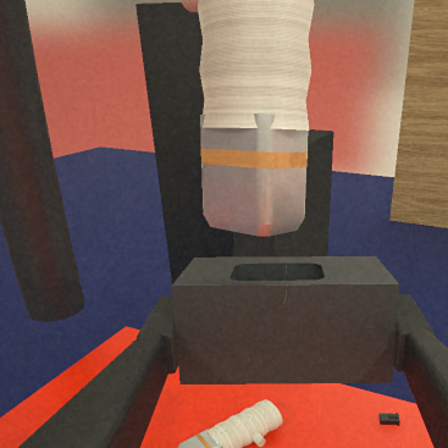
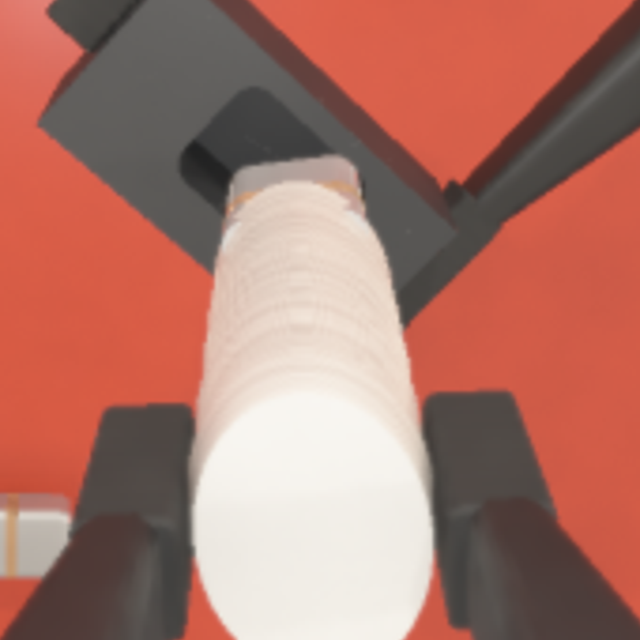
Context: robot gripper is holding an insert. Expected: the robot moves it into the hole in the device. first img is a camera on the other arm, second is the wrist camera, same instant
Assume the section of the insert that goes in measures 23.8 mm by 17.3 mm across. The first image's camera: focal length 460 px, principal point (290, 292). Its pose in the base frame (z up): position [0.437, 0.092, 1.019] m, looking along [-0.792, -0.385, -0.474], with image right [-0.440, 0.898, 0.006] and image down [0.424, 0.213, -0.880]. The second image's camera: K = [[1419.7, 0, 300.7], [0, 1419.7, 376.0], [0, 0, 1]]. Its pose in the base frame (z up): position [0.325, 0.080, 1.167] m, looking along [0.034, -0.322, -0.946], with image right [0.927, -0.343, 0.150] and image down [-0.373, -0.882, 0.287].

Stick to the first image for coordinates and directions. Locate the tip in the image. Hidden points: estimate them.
(253, 227)
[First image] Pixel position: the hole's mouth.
(277, 271)
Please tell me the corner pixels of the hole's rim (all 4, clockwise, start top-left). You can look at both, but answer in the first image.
(235, 263), (320, 262), (326, 280), (228, 280)
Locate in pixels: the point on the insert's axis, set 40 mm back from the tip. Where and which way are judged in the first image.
(254, 58)
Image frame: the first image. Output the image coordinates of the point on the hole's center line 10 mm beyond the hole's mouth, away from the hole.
(277, 234)
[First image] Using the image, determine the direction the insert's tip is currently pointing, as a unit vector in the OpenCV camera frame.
[-0.03, 0.95, 0.31]
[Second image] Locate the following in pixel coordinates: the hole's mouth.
(272, 179)
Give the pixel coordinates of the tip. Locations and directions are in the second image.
(301, 239)
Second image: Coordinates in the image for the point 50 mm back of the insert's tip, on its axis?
(307, 384)
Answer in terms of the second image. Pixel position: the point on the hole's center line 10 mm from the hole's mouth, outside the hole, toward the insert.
(273, 200)
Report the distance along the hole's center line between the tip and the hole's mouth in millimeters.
11.6 mm
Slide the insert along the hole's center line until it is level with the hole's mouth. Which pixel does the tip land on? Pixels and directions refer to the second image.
(299, 212)
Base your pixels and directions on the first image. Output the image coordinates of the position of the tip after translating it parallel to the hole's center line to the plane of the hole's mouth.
(254, 270)
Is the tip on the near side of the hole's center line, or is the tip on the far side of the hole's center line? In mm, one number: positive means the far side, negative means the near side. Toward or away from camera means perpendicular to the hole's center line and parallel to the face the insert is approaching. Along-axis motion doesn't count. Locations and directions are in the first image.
1.3
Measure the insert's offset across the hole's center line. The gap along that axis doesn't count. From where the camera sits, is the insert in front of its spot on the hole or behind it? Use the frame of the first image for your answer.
behind
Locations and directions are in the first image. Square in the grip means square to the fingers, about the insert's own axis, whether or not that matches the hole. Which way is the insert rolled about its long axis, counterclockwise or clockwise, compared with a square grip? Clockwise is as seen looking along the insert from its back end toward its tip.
Counterclockwise
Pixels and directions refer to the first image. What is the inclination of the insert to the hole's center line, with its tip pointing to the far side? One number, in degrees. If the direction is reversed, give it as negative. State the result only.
1
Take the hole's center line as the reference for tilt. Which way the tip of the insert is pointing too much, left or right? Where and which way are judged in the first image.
It points too much to the left.
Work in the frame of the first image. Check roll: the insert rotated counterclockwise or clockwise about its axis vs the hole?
Clockwise
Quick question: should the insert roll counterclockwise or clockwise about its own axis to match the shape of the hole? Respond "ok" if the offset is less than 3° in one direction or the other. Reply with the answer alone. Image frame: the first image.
Counterclockwise
